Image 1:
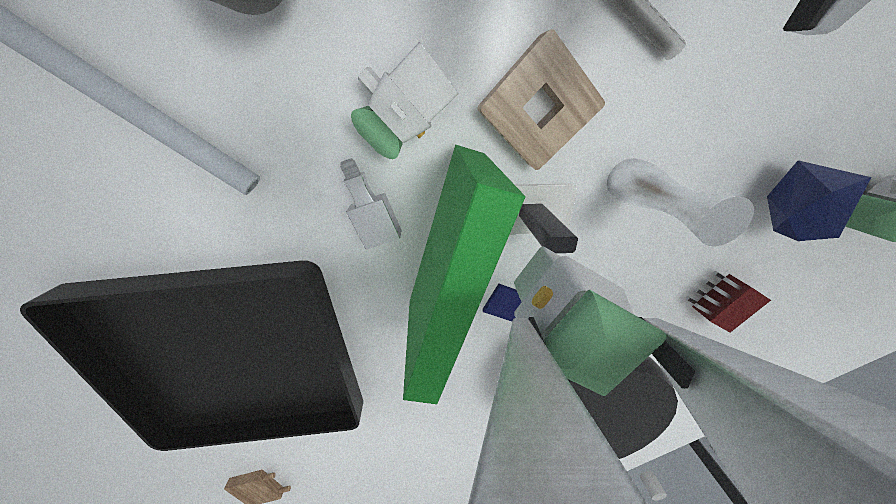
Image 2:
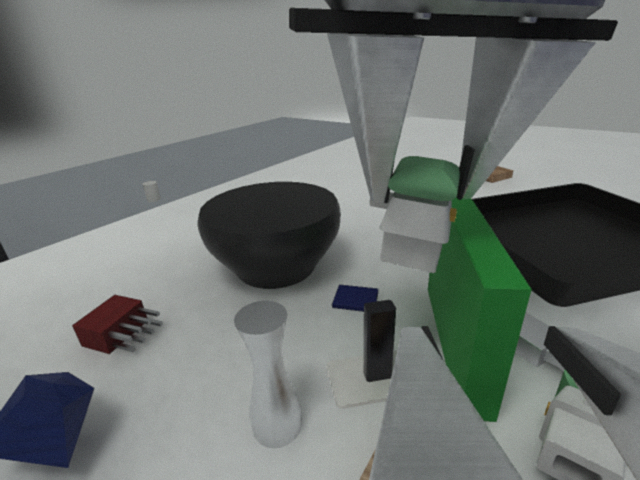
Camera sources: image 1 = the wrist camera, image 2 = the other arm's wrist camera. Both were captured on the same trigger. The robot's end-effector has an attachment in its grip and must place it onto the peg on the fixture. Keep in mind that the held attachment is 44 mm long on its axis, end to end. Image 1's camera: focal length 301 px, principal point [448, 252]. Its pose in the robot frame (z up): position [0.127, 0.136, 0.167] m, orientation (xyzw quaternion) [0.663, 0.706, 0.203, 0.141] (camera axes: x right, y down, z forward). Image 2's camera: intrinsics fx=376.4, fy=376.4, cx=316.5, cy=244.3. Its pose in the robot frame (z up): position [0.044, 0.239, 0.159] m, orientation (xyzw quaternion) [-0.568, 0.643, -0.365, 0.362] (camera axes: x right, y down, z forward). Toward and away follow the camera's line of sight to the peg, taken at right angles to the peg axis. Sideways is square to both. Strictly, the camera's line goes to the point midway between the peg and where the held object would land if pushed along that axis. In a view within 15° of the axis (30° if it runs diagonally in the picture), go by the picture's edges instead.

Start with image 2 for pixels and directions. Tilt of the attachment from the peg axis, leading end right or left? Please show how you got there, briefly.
Leading end at [409, 256]
30 mm back along its center line: [421, 195]
If it were straight, that would be at [414, 193]
The difference has a component of 7.2 px right
At about 2.5 px/mm, that's 7.2 / 2.5 = 2.9 mm
Its tail end leans asin(2.9 / 30) = 6° that way, so its leading end points left
Answer: Left
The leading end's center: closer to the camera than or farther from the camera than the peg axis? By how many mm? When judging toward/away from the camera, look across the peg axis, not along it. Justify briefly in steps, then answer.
Image 2: leading end at [409, 256], peg at [379, 306]
Image 1: leading end at [551, 278], peg at [561, 245]
Let g be the gap along the axis, d the offset away from image 2's camera, and s the offset to the right in image 2
s ≈ 12.3 mm
In image 2 it looks 23.3 mm out along the axis: 0.79 g + 0.61 d - 0.03 s = 23.3
In image 1 it looks -11.0 mm across the axis (right is positive): -0.91 d - 0.41 s = -11.0
Solving: g = 24.9 mm, d = 6.5 mm
Answer: 6.5 mm farther
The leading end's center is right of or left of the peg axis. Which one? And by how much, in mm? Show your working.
Leading end at [409, 256], peg at [379, 306]
Gap along the axis ≈ 24.7 mm
Pushed straight on, it lands at [406, 300]
Its miss has a component of 26.3 px right
Scale that way ≈ 2.13 px/mm
Offset = 26.3 / 2.13 = 12.3 mm
Answer: 12.3 mm right
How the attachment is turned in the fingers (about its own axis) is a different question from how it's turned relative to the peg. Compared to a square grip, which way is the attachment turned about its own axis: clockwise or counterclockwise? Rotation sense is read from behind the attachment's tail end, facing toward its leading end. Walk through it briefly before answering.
Across its leading end, its midline runs from [383, 250] to [437, 262]
Square in the fingers, that would run from [384, 258] to [434, 254]
So it's rolled about 30° clockwise
Answer: Clockwise
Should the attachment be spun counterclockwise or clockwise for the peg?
Counterclockwise
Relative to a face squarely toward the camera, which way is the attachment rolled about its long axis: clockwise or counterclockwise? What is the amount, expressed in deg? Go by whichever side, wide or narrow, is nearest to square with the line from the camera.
3° clockwise
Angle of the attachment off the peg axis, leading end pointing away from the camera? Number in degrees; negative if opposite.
3
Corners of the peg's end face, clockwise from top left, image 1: [548, 237], [578, 236], [575, 252], [545, 253]
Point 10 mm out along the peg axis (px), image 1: [571, 255]
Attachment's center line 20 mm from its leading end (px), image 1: [571, 308]
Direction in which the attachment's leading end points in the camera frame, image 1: [0.00, -0.40, 0.92]
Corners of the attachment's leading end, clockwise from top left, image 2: [387, 240], [439, 251], [435, 273], [379, 261]
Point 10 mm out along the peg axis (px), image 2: [380, 289]
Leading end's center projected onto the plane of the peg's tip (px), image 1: [531, 249]
